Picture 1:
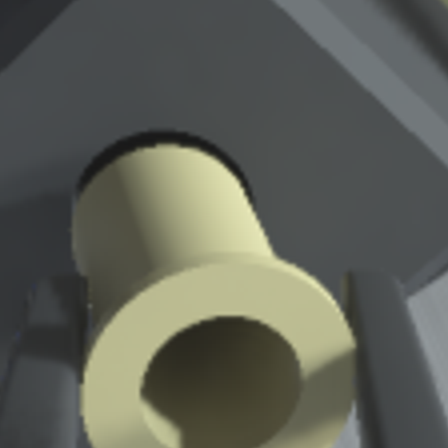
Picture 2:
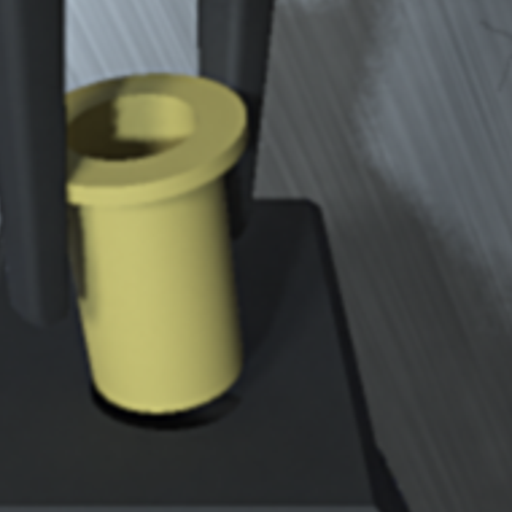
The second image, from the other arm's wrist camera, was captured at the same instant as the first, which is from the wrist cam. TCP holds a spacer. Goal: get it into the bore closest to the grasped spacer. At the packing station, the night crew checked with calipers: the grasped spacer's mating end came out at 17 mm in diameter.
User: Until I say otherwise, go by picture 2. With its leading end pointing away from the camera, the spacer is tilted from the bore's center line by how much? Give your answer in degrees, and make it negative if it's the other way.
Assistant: 8

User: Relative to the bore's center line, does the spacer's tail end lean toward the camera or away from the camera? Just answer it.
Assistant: toward

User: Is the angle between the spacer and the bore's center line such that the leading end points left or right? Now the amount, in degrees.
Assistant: right, 7°

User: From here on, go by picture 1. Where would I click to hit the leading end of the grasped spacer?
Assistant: (160, 229)

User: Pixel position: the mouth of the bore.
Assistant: (163, 214)

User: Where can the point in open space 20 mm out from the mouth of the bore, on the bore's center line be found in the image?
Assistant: (159, 314)

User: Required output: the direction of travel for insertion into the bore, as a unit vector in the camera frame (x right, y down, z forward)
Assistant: [-0.01, -0.44, 0.90]

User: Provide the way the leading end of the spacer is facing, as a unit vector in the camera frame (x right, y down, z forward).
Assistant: [-0.19, -0.43, 0.88]

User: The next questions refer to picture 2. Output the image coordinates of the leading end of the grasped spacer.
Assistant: (168, 363)

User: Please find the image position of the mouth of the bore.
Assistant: (166, 389)

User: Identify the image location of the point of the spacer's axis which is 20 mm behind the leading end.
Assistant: (144, 212)

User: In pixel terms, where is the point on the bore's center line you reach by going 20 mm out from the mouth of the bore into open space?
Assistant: (166, 228)

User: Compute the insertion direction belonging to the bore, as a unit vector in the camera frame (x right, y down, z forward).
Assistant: [0.00, 0.86, 0.51]

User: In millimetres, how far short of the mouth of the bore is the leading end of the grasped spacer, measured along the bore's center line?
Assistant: 3.4 mm

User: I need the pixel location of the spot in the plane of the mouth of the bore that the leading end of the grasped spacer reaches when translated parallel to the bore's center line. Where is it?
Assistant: (167, 388)

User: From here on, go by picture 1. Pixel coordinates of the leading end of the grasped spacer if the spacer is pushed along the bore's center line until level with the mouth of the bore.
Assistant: (161, 213)

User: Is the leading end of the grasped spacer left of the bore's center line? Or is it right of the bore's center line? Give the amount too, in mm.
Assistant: left, 0.2 mm

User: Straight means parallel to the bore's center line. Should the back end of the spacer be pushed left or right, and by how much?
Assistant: Left, 10°

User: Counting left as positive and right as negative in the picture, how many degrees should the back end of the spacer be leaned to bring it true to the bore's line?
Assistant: 10°
